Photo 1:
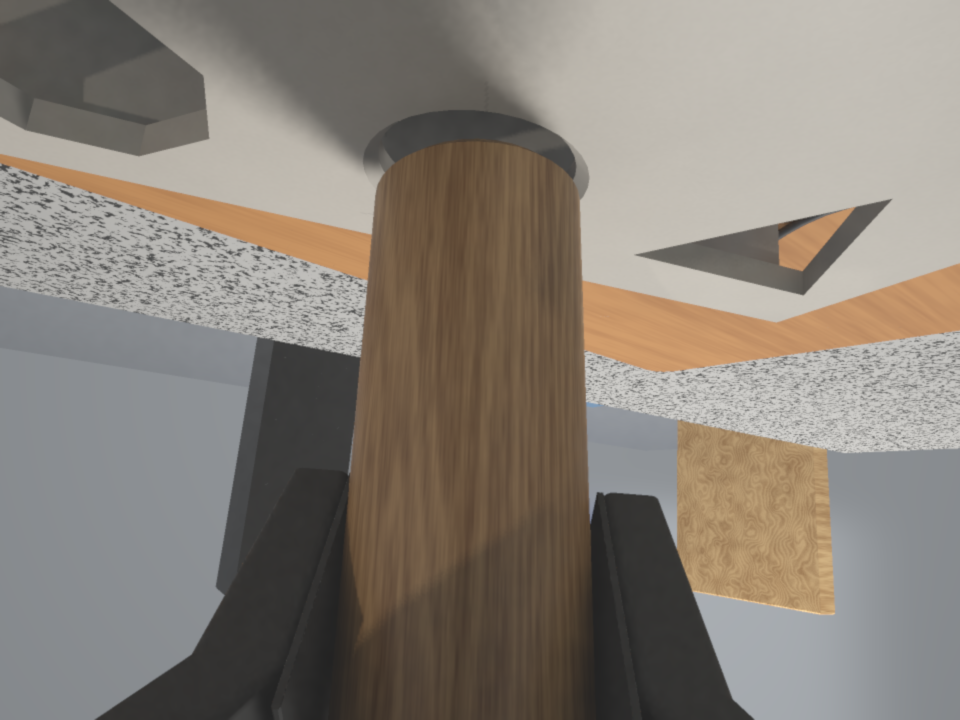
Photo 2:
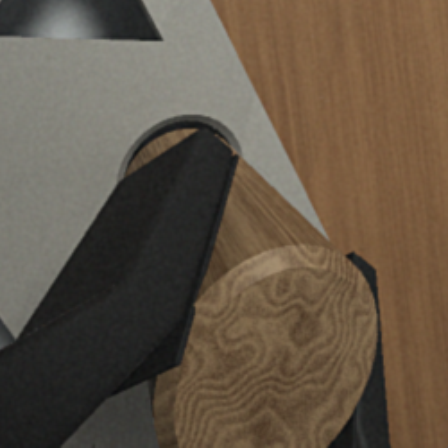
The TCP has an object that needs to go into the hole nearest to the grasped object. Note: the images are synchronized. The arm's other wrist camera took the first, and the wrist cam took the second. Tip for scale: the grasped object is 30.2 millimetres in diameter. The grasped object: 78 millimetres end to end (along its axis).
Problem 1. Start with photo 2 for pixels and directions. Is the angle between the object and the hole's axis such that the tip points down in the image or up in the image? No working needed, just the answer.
Up
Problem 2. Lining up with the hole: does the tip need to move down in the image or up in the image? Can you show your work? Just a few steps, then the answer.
Tip at (182, 183), hole at (184, 177)
Gap along the axis ≈ 3.4 mm
Pushed straight in, it lands at (179, 180)
Its miss has a component of 2.4 px down in the image
Scale that way ≈ 3.68 px/mm
Offset = 2.4 / 3.68 = 0.7 mm
Final answer: Up
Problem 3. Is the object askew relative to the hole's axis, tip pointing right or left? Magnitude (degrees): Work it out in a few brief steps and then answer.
Tip at (182, 183)
50 mm back along its center line: (228, 270)
If it were straight, that would be at (256, 254)
The difference has a component of 27.9 px left
At about 5.51 px/mm, that's 27.9 / 5.51 = 5.1 mm
Its tail end leans asin(5.1 / 50) = 6° that way, so its tip points right
Final answer: 6° right
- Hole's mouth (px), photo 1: (475, 179)
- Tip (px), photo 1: (477, 195)
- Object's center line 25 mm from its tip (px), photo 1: (473, 352)
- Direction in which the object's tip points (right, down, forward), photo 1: [0.02, -0.95, 0.33]
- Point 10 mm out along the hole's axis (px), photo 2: (195, 186)
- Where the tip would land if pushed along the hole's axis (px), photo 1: (479, 175)
